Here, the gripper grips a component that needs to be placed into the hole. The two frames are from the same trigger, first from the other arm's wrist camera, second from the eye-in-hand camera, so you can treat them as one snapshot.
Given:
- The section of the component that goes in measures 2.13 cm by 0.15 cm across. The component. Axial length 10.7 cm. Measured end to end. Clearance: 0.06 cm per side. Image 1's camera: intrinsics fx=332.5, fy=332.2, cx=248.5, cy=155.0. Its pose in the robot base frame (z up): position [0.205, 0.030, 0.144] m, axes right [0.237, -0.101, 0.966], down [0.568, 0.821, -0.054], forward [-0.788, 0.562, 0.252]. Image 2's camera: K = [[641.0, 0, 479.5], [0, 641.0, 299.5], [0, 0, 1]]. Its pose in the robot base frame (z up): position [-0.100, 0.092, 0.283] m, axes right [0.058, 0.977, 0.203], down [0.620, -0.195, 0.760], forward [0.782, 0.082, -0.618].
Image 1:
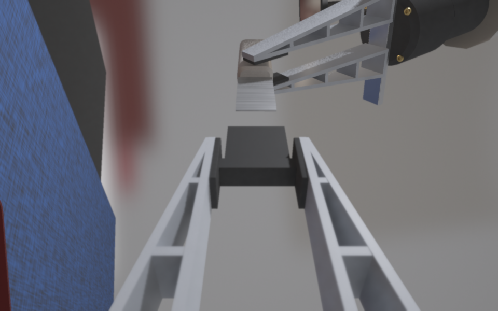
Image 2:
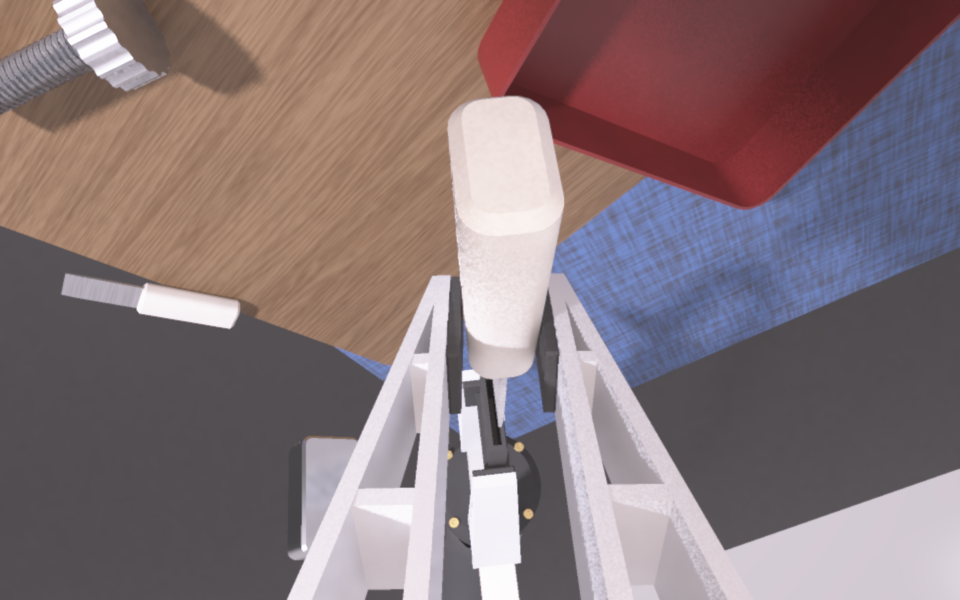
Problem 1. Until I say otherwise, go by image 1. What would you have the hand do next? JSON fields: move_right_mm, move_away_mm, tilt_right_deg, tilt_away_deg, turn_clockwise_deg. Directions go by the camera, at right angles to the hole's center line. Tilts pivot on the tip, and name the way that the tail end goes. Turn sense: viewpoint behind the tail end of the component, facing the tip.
{"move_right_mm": -0.3, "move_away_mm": -0.4, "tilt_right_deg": 0, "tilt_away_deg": 0, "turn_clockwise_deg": 0}
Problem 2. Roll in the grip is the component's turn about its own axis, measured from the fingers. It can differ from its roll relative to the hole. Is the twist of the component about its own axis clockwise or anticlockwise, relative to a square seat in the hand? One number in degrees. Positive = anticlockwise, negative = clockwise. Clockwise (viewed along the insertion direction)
6
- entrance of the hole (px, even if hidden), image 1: (256, 131)
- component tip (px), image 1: (255, 110)
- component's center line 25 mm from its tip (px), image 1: (255, 91)
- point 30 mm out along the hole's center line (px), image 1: (255, 103)
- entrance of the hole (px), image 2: (493, 409)
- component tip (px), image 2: (495, 390)
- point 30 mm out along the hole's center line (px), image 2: (494, 380)
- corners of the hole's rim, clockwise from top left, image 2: (484, 375), (493, 375), (502, 444), (493, 445)
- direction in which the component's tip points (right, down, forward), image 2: [0.01, 0.42, 0.91]
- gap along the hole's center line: 21.5 mm
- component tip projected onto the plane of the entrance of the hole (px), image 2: (494, 410)
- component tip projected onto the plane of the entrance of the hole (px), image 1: (256, 132)
